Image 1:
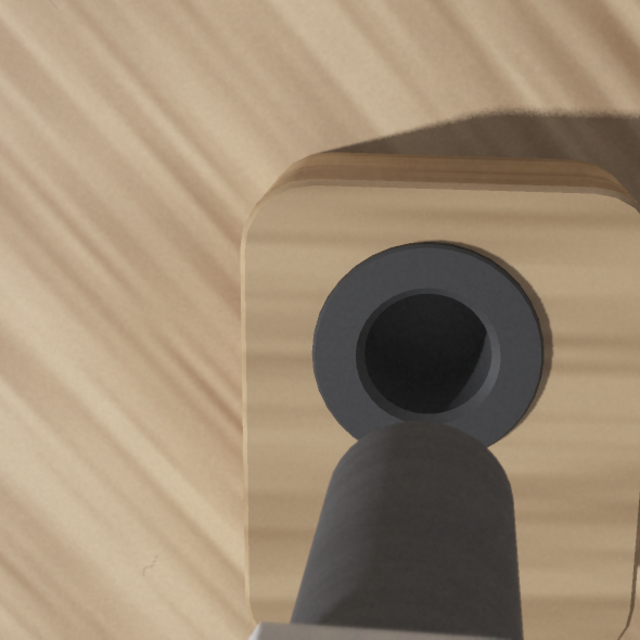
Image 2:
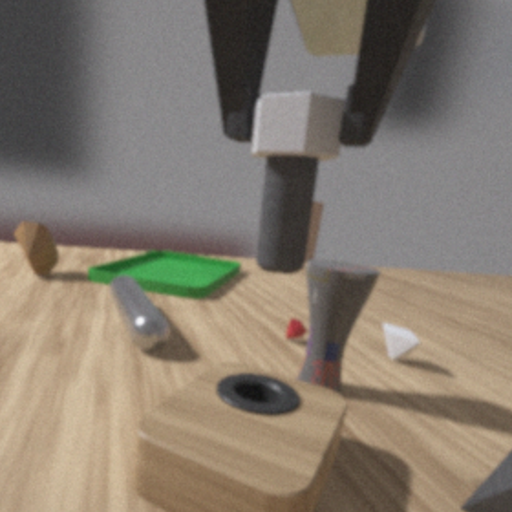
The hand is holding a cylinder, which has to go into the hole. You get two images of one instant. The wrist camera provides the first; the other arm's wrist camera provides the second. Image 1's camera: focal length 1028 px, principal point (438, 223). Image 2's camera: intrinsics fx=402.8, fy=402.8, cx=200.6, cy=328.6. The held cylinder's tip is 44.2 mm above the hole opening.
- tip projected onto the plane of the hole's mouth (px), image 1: (426, 331)
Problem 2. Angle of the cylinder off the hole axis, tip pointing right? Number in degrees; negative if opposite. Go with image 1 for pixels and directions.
2
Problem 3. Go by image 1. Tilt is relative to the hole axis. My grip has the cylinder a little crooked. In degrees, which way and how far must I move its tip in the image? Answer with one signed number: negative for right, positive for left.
2°
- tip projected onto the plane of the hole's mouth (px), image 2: (260, 386)
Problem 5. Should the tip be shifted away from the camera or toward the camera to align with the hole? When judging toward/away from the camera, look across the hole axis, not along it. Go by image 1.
away
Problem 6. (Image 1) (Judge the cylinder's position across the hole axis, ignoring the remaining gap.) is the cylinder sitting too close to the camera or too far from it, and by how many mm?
too close to the camera, 3.7 mm
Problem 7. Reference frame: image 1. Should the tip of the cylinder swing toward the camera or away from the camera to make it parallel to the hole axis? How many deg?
away, 1°
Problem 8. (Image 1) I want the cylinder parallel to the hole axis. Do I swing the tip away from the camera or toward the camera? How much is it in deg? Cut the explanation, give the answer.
away, 1°
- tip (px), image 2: (279, 270)
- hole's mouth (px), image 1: (428, 357)
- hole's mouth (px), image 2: (257, 390)
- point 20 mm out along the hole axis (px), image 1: (426, 421)
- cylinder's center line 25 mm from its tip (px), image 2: (288, 192)
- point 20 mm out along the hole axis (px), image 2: (265, 339)
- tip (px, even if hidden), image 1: (421, 496)
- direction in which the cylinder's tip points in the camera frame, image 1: [0.03, -0.24, 0.97]
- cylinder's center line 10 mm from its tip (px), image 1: (414, 559)
